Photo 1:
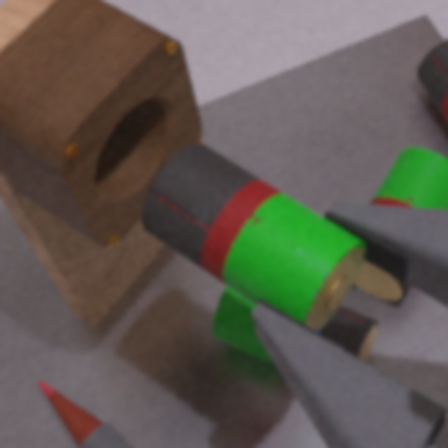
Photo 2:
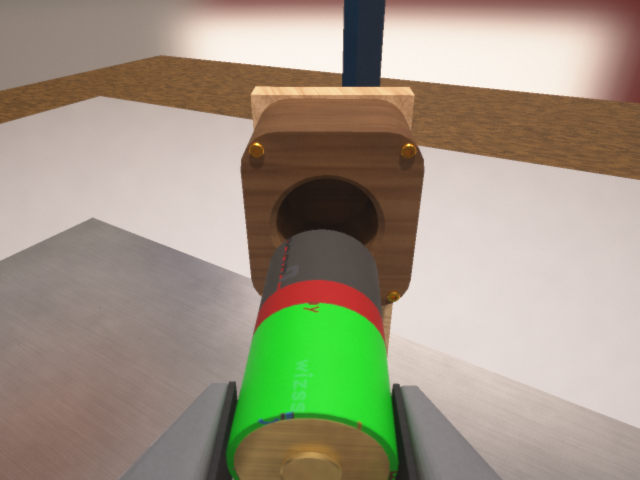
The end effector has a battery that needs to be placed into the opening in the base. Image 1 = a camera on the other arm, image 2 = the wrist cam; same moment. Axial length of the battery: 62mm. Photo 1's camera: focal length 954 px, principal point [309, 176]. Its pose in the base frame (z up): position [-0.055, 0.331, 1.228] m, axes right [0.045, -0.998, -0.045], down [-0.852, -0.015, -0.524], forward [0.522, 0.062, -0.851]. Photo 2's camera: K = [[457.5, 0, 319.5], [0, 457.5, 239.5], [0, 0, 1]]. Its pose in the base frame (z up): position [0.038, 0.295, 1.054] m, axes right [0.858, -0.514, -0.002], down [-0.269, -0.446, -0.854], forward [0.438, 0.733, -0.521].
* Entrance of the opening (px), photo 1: [136, 150]
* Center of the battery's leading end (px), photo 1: [176, 188]
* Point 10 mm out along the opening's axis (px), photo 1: [160, 164]
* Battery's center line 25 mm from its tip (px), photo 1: [238, 228]
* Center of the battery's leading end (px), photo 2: [322, 275]
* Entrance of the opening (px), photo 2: [327, 228]
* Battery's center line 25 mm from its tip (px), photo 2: [319, 334]
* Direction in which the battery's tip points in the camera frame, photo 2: [0.04, -0.54, 0.84]
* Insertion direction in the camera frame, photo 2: [0.02, -0.52, 0.85]
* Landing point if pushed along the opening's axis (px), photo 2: [323, 247]
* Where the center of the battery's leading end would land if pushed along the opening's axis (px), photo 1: [138, 165]
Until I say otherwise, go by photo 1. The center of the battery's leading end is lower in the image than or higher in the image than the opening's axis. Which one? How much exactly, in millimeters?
Lower, 3.7 mm
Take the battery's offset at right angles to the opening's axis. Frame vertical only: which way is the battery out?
Toward the bottom
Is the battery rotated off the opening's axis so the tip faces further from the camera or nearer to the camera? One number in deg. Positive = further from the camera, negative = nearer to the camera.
-1
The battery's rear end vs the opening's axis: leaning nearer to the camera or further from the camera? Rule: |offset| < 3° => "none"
none
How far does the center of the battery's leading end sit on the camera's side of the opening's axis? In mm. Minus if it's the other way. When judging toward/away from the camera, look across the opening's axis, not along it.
-6.5
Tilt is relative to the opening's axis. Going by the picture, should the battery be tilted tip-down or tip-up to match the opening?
tip-down
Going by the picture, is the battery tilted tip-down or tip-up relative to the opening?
tip-up
